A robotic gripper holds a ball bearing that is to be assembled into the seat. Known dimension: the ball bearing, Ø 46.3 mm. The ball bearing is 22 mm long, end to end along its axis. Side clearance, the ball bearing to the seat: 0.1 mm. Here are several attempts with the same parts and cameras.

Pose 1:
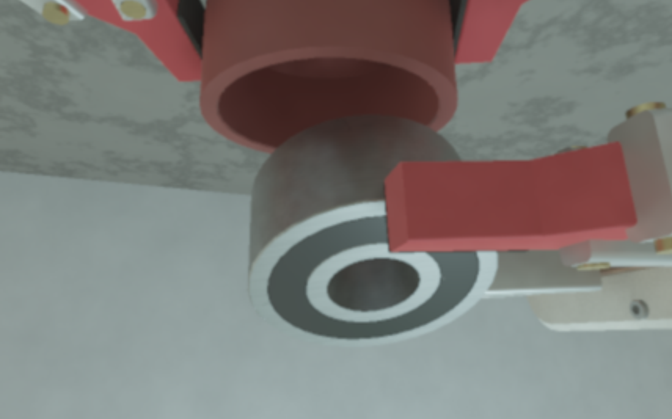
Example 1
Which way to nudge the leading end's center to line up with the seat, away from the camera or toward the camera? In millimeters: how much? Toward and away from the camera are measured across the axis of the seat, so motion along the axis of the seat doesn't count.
Toward, 6.1 mm

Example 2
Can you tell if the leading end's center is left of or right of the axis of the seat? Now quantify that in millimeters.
Right, 6.0 mm

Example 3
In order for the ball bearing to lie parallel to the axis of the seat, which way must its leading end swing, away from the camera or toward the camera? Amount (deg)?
Toward, 28.5°
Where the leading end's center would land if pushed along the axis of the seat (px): [356, 126]

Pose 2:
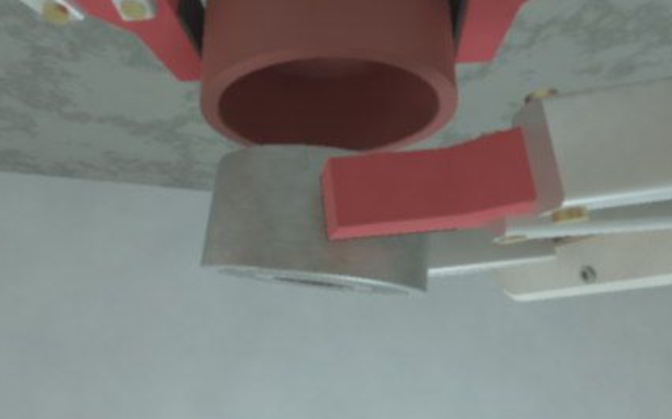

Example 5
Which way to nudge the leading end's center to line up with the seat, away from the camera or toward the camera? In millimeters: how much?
Toward, 5.2 mm

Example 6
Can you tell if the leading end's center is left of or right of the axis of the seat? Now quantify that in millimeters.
Left, 0.9 mm

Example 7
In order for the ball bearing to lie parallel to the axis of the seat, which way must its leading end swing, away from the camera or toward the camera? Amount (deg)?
Away, 2.3°
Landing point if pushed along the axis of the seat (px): [324, 126]

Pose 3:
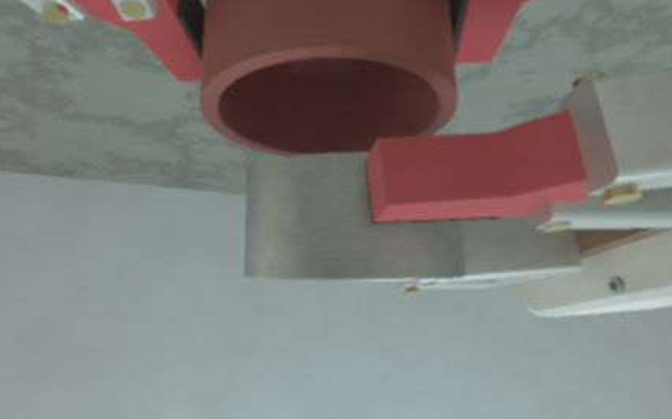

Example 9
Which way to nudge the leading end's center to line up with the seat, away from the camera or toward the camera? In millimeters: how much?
Toward, 5.3 mm

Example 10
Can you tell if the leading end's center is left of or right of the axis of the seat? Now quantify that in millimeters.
Right, 5.1 mm

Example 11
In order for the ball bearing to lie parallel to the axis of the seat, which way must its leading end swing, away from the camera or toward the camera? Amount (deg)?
Away, 8.7°
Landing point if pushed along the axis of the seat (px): [352, 125]

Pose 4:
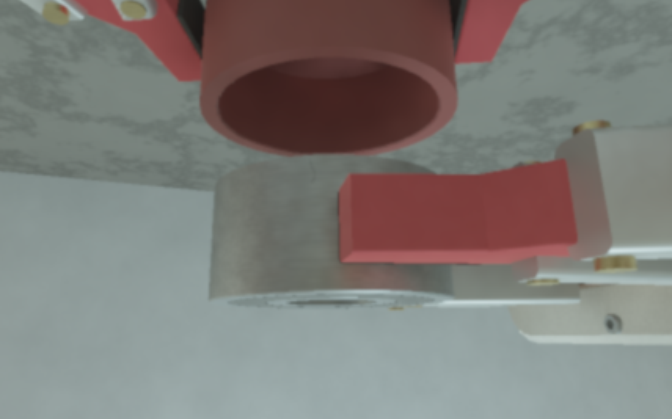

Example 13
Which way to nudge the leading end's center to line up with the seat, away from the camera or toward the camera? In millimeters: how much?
0.0 mm

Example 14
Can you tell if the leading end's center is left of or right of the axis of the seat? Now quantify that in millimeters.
0.0 mm

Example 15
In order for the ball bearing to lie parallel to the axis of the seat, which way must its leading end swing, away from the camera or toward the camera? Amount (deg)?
0.0°
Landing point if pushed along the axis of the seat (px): [328, 116]

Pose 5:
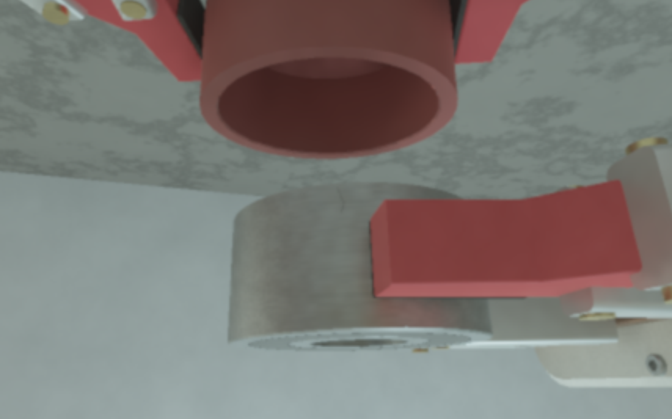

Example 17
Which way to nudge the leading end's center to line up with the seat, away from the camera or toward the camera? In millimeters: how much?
Away, 2.9 mm

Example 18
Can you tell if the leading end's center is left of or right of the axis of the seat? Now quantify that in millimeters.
Right, 4.7 mm

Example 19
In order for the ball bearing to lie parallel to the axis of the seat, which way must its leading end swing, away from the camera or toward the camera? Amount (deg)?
Toward, 4.9°
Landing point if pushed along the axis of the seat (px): [350, 109]

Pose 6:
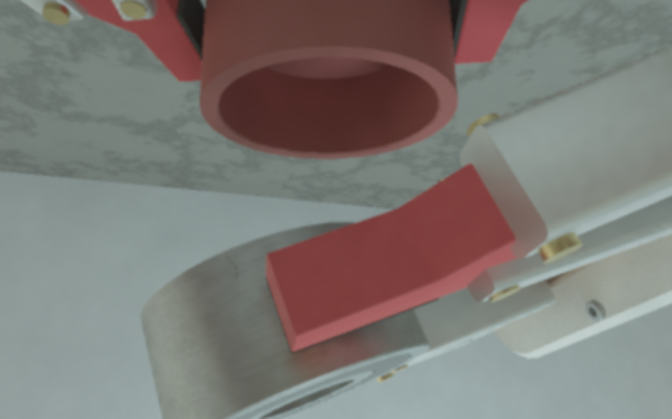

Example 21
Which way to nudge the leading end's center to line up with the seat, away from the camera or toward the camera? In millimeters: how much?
Away, 1.8 mm

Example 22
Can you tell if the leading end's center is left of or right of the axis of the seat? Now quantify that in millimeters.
Left, 12.1 mm

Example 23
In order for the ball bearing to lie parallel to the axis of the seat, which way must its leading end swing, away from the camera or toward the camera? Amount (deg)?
Toward, 11.3°
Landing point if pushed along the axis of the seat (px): [271, 112]

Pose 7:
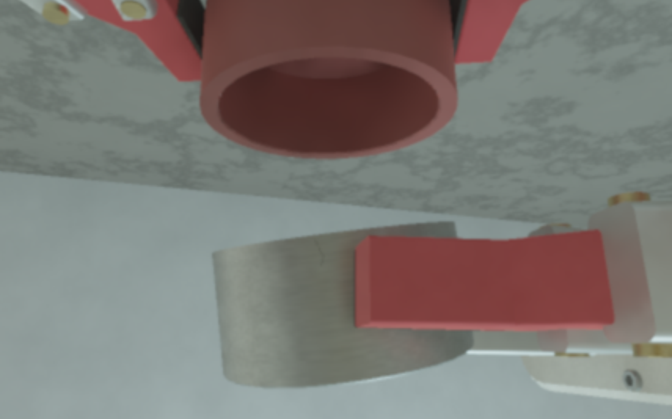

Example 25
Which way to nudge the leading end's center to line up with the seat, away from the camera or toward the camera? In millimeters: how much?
Away, 2.7 mm

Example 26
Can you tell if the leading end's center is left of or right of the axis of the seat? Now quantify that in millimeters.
Right, 0.6 mm

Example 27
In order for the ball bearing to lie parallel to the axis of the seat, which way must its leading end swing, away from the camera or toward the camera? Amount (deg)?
Away, 8.3°
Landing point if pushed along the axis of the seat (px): [331, 110]

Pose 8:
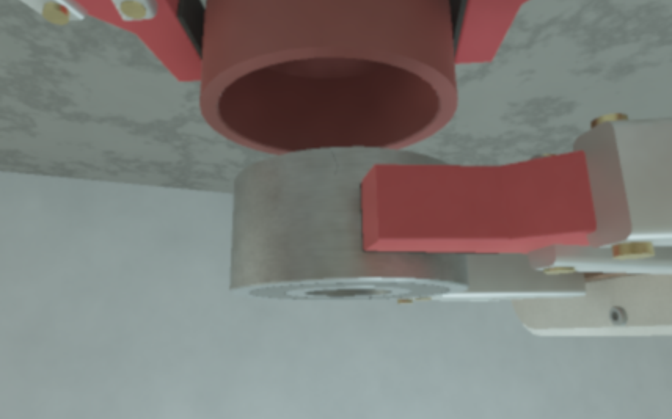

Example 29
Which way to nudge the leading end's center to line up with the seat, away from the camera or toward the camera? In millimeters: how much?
Toward, 2.0 mm

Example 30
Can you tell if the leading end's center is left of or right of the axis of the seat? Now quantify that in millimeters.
Right, 3.3 mm

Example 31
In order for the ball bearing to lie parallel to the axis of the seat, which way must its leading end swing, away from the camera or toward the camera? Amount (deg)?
0.0°
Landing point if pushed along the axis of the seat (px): [344, 119]
